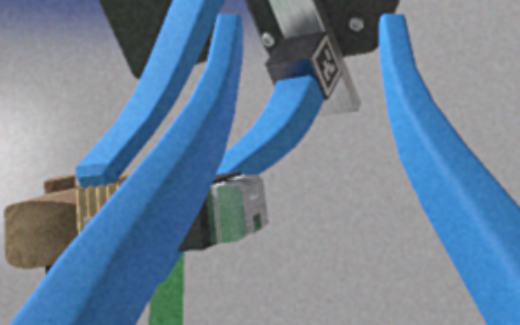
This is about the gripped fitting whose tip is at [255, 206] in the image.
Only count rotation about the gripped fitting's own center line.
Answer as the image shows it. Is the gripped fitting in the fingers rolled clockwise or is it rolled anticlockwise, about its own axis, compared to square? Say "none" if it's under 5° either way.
Clockwise
